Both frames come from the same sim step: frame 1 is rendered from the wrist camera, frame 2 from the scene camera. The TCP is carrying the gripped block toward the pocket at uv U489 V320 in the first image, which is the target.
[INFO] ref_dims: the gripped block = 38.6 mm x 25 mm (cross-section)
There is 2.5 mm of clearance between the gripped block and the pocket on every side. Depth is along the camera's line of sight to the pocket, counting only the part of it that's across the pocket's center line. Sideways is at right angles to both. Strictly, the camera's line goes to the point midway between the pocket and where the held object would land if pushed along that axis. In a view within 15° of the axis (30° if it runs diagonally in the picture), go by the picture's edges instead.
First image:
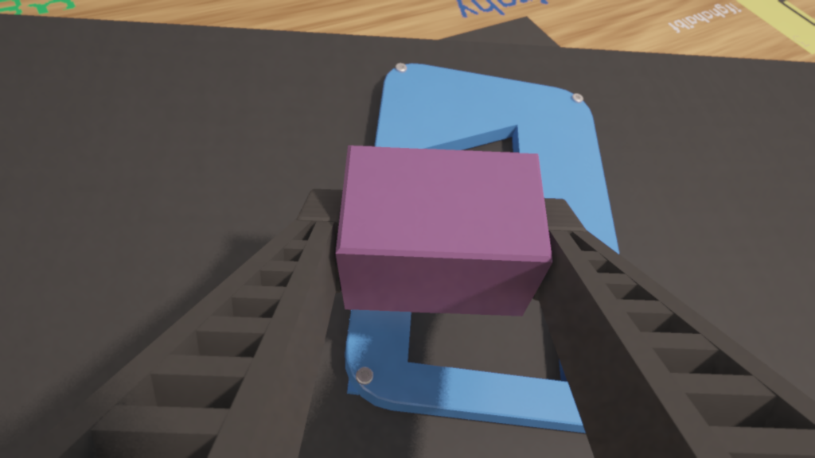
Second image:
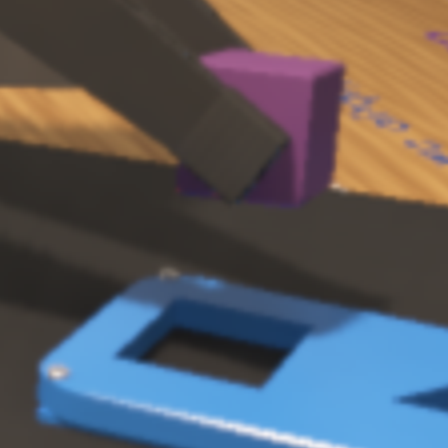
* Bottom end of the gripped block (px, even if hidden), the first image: (433, 263)
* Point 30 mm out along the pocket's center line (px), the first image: (525, 263)
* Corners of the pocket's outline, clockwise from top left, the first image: (414, 262), (560, 283), (571, 382), (407, 362)
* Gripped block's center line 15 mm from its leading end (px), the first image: (439, 229)
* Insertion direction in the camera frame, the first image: [-0.15, 0.57, 0.81]
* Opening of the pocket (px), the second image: (217, 341)
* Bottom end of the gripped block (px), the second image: (256, 190)
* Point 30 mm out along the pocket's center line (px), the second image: (237, 196)
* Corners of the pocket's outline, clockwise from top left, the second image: (111, 357), (177, 296), (316, 326), (261, 390)
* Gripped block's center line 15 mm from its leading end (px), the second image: (264, 117)
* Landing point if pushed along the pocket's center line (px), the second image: (240, 311)
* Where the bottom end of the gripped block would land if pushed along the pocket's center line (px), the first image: (415, 313)
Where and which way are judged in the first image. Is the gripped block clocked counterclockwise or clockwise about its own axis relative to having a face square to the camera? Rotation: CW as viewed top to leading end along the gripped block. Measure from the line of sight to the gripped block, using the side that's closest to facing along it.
Counterclockwise
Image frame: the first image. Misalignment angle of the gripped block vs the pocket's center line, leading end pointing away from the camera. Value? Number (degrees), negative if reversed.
6
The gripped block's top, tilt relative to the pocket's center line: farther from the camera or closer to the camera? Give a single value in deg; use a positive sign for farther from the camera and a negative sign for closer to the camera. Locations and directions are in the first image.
-6
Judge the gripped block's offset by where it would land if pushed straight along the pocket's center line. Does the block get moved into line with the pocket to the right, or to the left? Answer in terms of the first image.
right
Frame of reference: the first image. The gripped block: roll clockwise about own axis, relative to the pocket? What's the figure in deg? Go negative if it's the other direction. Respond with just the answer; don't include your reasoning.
-3
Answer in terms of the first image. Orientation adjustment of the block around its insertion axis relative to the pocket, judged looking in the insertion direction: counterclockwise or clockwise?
clockwise
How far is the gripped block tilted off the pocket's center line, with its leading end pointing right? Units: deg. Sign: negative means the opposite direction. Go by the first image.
5
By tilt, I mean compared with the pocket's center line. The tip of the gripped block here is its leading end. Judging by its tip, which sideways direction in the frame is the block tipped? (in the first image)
Right
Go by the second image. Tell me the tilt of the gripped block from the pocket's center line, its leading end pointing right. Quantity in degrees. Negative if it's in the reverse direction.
2
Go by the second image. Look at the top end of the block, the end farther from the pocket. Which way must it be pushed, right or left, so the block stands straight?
Right
